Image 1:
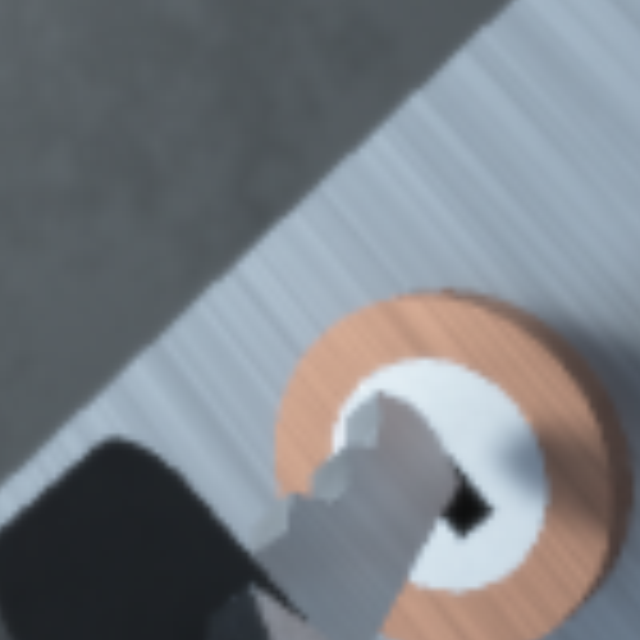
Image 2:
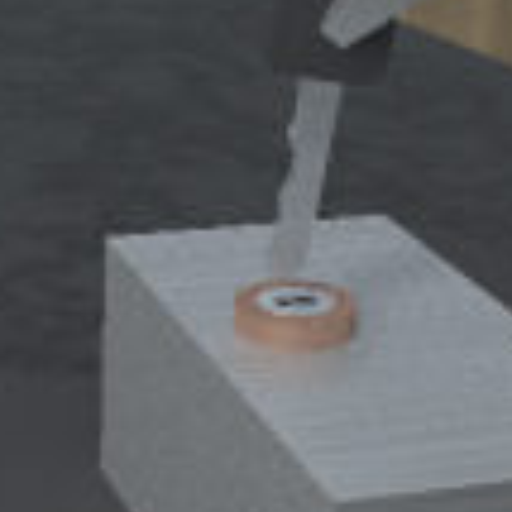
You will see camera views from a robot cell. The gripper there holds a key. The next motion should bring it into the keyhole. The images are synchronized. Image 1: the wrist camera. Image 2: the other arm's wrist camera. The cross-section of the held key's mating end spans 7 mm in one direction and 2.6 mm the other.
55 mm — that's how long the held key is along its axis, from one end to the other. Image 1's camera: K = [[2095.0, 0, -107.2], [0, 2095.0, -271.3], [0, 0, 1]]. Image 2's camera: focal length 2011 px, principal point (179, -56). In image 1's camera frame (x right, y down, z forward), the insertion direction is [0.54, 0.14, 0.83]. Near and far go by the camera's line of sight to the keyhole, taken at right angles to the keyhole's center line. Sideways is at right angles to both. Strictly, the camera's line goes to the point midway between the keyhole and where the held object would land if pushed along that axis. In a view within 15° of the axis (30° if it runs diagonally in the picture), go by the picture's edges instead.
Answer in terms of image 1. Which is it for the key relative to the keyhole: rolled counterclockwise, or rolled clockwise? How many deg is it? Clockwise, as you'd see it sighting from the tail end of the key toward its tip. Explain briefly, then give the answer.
Across its tip, its midline runs from (394, 416) to (420, 446)
Matched to the keyhole, that would run from (394, 416) to (420, 446)
So it's rolled about 0°
Final answer: 0°

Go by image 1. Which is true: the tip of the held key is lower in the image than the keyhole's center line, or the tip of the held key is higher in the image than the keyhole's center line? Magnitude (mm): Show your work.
Tip at (407, 431), keyhole at (436, 473)
Gap along the axis ≈ 3.8 mm
Pushed straight in, it lands at (428, 422)
Its miss has a component of 49.5 px up in the image
Scale that way ≈ 18.28 px/mm
Offset = 49.5 / 18.28 = 2.7 mm
Final answer: higher, 2.7 mm

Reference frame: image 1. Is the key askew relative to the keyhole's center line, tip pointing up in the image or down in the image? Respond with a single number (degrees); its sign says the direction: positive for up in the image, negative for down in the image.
+10

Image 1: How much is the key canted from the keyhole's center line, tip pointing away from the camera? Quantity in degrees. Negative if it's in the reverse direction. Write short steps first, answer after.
Tip at (407, 431)
20 mm back along its center line: (335, 538)
If it were straight, that would be at (273, 485)
The difference has a component of 31.6 px towards the camera
At about 18.39 px/mm, that's 31.6 / 18.39 = 1.7 mm
Its tail end leans asin(1.7 / 20) = 5° that way, so its tip points away from the camera
Final answer: +5
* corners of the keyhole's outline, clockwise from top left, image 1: (378, 437), (411, 407), (496, 511), (460, 541)
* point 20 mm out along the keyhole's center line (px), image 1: (310, 532)
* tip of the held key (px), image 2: (279, 277)
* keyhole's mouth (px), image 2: (295, 301)
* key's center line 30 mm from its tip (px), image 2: (315, 100)
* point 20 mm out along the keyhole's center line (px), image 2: (300, 185)
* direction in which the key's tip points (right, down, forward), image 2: [-0.19, 0.98, 0.09]
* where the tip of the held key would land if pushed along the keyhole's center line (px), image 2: (278, 299)
